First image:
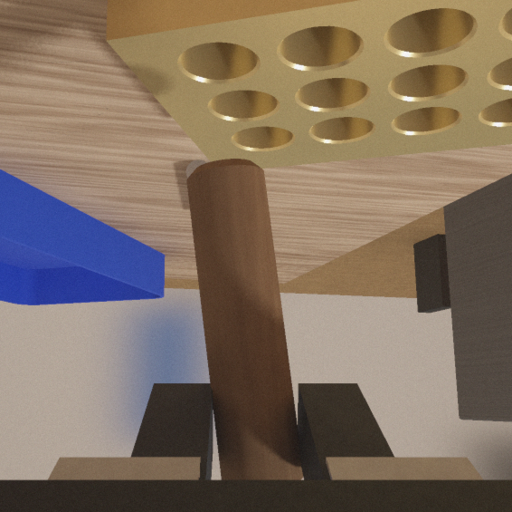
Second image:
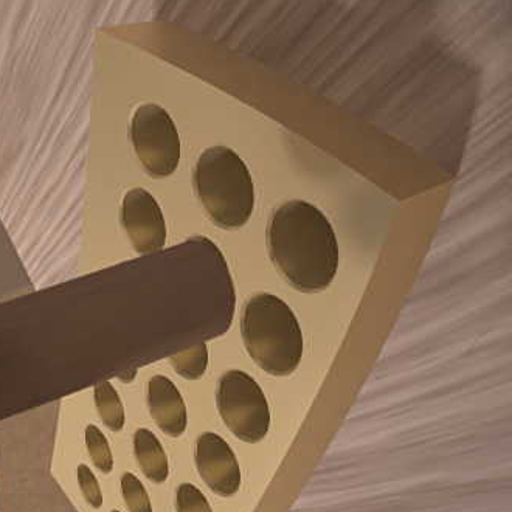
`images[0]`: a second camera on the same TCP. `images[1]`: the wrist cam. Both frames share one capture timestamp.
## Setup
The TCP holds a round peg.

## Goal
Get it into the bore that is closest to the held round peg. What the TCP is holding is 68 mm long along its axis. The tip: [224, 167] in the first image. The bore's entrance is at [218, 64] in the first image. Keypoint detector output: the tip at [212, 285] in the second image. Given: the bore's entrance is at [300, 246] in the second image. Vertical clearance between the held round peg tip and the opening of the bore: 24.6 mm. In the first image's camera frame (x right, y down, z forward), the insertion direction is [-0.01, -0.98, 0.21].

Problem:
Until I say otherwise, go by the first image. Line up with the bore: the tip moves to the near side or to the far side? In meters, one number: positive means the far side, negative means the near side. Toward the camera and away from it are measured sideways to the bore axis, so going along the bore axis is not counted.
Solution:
0.0002
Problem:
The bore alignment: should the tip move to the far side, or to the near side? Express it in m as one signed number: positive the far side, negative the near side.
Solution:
0.0002
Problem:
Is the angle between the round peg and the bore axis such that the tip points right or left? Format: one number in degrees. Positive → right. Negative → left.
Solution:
-7
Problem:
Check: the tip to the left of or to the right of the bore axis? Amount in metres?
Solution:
right, 0.0011 m
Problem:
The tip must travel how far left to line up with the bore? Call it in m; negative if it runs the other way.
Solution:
0.0011
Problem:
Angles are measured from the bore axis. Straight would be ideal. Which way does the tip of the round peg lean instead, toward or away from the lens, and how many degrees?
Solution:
Toward the lens, 4°
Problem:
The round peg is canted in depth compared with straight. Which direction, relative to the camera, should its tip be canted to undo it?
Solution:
Away from the camera
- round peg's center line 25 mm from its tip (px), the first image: [238, 281]
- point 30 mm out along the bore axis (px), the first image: [219, 191]
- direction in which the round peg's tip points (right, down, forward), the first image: [-0.12, -0.98, 0.13]
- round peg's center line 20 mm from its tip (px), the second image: [114, 320]
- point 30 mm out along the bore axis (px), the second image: [192, 289]
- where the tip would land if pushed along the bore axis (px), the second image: [298, 250]
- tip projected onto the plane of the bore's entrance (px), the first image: [223, 63]
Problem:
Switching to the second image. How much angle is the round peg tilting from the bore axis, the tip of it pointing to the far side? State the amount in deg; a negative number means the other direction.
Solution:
-8
